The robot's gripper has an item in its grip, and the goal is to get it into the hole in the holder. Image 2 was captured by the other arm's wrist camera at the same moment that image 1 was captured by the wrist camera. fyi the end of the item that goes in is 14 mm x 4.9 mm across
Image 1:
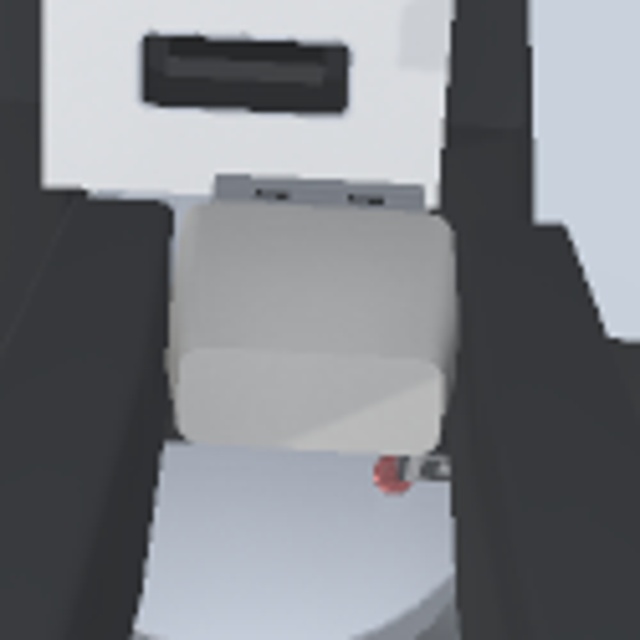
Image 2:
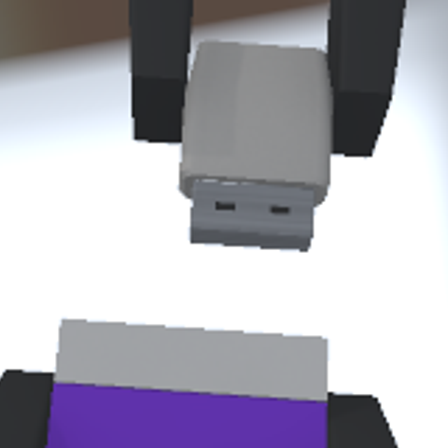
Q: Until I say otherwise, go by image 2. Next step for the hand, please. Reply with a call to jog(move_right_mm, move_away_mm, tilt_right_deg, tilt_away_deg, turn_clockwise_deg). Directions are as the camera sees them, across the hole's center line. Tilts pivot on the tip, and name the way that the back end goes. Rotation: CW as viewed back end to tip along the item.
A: jog(-5.8, 3.3, 0, 0, 0)
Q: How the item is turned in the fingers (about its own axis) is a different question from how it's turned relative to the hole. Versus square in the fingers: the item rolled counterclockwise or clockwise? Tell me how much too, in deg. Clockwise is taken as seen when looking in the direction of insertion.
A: 0°
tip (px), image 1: (318, 209)
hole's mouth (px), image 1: (244, 75)
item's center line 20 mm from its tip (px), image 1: (311, 368)
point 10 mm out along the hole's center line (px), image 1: (237, 137)
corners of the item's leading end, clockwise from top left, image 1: (214, 171), (425, 183), (420, 247), (212, 236)
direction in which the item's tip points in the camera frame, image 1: [0.05, -0.42, 0.91]
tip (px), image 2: (250, 240)
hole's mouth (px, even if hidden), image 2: (192, 356)
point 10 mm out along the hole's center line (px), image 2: (197, 274)
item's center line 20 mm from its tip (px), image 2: (258, 86)
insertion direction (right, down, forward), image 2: [-0.07, 0.94, -0.34]
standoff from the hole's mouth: 13.2 mm
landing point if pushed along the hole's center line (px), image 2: (244, 350)
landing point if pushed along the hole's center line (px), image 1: (322, 123)
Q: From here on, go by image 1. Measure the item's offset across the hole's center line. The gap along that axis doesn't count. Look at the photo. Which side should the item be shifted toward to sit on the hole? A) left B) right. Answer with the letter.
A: A
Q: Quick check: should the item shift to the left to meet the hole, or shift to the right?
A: It should shift to the left.
